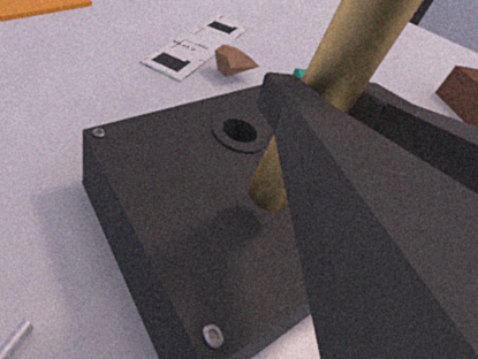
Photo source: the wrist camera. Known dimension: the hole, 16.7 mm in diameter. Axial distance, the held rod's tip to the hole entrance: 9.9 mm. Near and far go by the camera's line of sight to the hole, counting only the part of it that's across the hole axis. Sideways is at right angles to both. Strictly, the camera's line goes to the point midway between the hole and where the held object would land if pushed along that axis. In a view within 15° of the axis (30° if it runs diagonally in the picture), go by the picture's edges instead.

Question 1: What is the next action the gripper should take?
Tilt the held rod's top 4 deg farther from the camera, pivoting on its bottom. Move the held rod 19.0 mm left and 39.4 mm farther from the camera. Then guide it straight in.

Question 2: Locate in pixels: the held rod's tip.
(267, 194)

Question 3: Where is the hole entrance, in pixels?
(239, 130)

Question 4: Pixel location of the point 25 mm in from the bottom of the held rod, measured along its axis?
(294, 146)

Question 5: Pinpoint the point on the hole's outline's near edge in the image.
(234, 140)

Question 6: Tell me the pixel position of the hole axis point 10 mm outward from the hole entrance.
(245, 114)

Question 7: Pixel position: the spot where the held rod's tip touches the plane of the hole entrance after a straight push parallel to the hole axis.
(258, 211)

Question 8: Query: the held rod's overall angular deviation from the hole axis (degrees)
4
